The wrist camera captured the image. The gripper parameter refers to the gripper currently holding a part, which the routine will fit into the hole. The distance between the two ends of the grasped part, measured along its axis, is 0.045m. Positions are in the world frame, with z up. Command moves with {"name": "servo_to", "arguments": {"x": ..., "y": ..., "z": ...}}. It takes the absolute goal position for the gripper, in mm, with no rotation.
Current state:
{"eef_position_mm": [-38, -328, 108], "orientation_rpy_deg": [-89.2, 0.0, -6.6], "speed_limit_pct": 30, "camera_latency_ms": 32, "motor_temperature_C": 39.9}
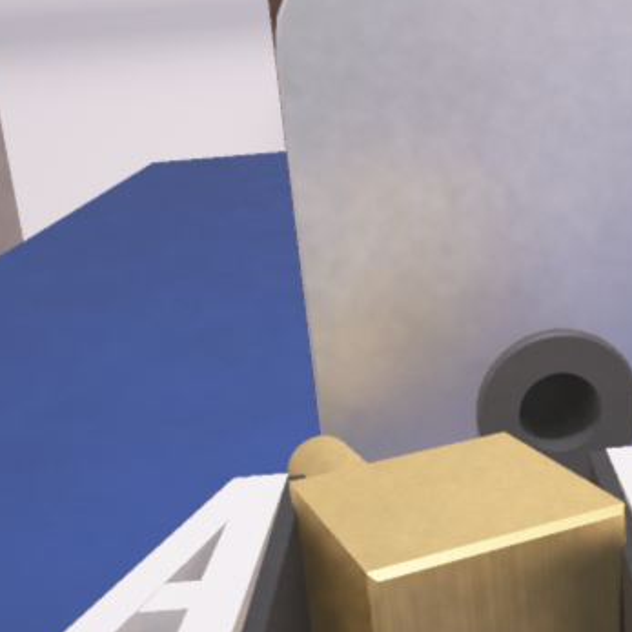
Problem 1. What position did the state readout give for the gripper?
[-38, -328, 108]
